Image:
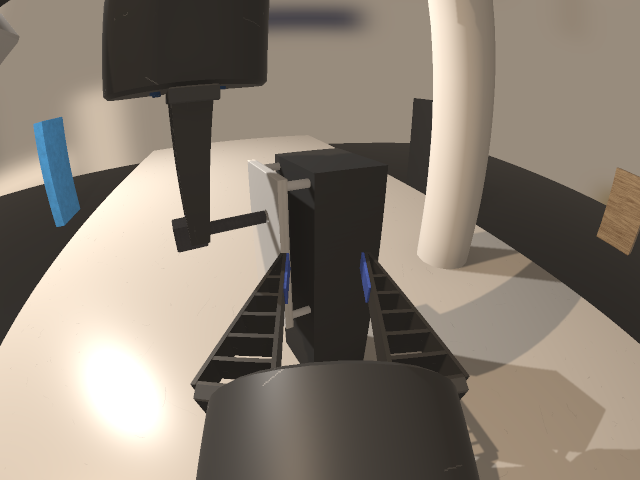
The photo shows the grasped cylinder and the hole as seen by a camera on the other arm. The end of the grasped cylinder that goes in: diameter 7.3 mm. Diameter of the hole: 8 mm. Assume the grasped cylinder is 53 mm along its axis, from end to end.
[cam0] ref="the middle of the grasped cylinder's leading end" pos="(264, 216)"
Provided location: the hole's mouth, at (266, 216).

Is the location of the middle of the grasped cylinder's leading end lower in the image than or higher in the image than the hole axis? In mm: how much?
0.0 mm

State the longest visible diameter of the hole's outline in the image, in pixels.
14

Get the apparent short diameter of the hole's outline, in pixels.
4

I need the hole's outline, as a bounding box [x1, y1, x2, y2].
[264, 209, 268, 223]

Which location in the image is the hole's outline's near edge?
(268, 215)

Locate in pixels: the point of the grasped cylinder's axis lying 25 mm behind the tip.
(222, 225)

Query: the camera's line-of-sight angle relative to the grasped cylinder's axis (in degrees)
74

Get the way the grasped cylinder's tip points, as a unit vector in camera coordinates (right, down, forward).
[0.88, -0.22, 0.43]

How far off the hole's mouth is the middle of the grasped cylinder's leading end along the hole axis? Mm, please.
1.2 mm

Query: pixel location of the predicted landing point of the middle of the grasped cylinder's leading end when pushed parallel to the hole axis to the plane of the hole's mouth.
(266, 216)

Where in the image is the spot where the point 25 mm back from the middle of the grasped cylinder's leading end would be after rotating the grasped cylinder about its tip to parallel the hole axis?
(222, 225)
